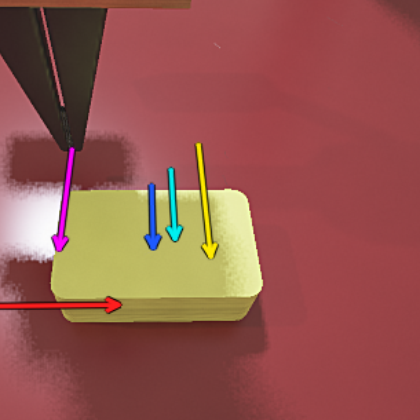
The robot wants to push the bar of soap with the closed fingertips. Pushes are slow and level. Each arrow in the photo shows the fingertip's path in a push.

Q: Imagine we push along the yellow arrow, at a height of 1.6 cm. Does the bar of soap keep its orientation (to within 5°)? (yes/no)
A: no
